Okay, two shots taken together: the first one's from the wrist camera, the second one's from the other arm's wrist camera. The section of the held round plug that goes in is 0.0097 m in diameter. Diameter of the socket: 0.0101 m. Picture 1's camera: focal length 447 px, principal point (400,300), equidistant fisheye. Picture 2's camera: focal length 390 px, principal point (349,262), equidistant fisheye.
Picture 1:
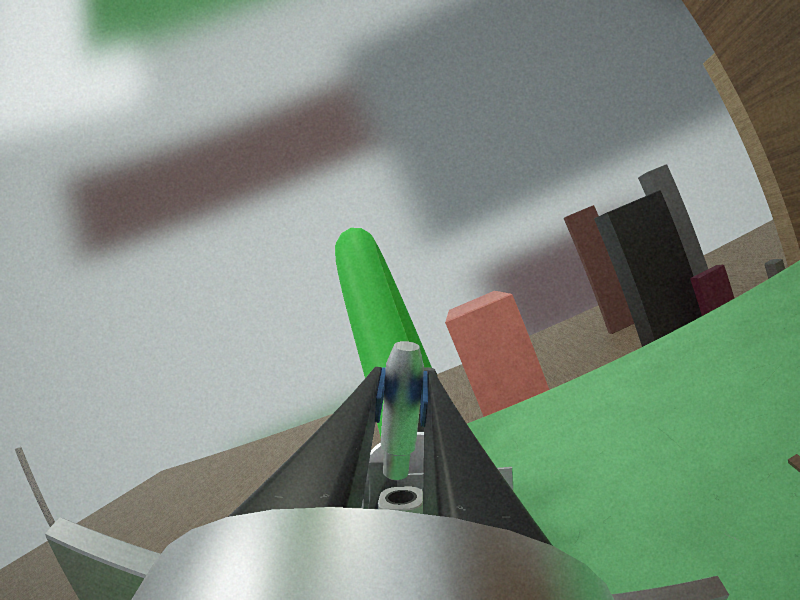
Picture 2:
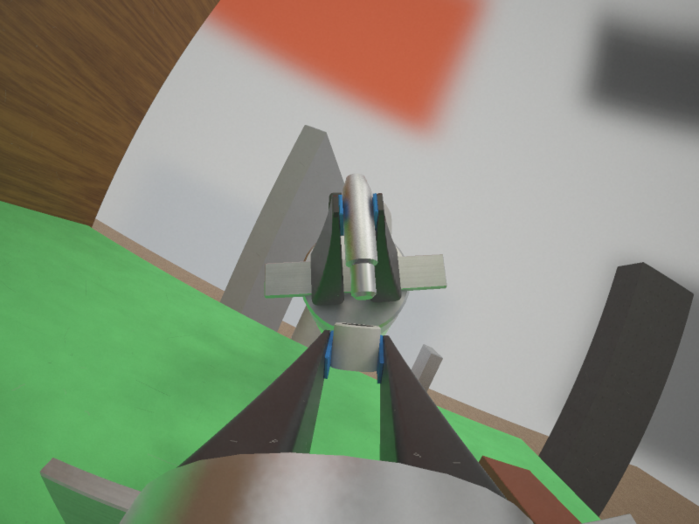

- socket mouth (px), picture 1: (401,497)
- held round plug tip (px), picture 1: (395,474)
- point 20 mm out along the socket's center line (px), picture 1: (397,451)
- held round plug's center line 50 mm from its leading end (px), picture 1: (405,355)
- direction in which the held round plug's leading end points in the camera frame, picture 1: [-0.07, 0.96, 0.27]
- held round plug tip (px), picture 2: (364,297)
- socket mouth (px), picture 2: (357,324)
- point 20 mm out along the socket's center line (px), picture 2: (362,273)
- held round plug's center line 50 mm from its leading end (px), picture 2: (356,184)
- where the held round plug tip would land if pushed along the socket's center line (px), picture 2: (361,325)
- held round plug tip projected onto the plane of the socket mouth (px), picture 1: (397,498)

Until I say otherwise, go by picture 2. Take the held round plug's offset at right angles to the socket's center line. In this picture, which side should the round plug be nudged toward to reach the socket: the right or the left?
It should be nudged toward the left.

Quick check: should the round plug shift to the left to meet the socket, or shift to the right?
It should shift to the left.

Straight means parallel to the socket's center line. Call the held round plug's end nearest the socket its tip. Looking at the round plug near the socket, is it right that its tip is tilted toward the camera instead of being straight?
Yes

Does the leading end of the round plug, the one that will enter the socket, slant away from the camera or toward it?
toward

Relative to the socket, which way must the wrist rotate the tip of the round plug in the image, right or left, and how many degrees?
Left, 8.8 degrees

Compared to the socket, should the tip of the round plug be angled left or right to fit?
Left.

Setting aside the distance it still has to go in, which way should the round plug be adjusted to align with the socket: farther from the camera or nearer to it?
Nearer

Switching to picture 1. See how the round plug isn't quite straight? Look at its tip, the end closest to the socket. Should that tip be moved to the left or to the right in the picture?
Right

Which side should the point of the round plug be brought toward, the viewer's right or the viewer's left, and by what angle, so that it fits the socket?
The viewer's right, 7.5°

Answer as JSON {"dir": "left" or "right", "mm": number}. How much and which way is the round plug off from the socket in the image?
{"dir": "left", "mm": 1.5}

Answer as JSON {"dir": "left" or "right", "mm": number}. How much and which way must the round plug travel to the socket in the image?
{"dir": "right", "mm": 1.5}
